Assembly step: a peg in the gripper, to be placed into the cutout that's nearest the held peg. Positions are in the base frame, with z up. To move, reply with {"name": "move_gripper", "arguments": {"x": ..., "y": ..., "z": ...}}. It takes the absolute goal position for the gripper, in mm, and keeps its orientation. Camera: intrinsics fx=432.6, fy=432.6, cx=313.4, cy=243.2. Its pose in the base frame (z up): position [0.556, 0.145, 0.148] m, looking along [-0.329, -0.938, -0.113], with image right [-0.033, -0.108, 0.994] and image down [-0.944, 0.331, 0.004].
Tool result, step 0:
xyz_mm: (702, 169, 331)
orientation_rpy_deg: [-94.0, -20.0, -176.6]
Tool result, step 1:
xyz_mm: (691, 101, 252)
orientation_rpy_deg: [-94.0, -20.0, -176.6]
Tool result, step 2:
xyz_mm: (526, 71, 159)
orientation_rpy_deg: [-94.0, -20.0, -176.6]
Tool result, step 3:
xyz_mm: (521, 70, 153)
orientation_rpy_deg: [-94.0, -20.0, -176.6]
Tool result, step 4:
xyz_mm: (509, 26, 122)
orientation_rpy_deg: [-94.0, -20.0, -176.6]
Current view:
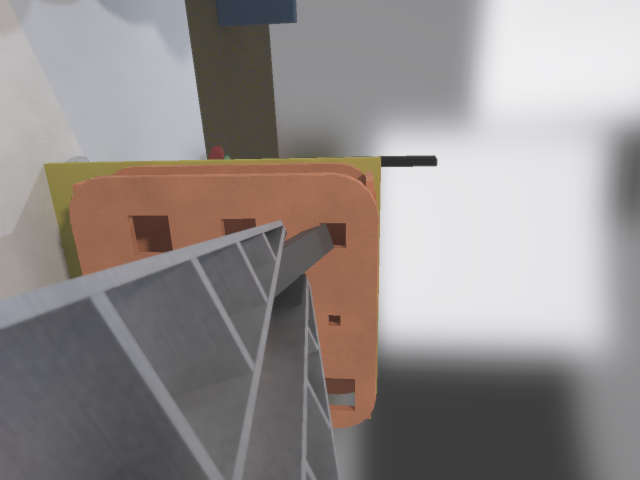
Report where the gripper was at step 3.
(521, 70, 153)
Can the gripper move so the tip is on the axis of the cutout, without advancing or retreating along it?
{"name": "move_gripper", "arguments": {"x": 510, "y": 26, "z": 127}}
